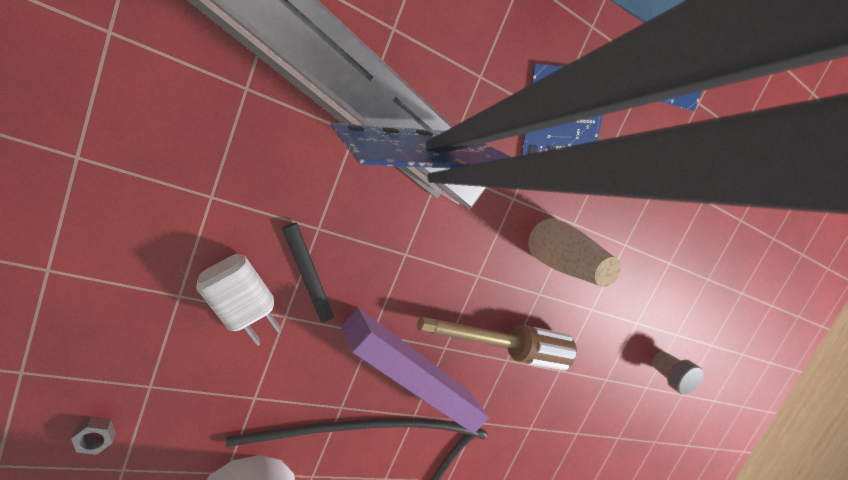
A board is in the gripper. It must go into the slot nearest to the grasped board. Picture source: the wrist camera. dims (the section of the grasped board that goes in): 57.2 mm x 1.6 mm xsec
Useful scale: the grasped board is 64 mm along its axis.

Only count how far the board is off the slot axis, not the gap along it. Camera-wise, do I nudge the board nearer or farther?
farther

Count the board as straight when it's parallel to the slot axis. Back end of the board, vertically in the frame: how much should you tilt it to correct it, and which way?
4.5°, up

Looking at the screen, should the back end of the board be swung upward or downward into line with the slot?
upward

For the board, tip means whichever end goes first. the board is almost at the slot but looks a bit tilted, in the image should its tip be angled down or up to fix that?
its tip should be angled down.

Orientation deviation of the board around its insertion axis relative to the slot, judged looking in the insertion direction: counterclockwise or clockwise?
counterclockwise

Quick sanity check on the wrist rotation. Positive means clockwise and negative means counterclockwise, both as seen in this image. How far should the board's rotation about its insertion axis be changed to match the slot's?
34.4°

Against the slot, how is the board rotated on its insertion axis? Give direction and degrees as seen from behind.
Anticlockwise 34.4°

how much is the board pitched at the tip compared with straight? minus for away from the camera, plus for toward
-1.9°
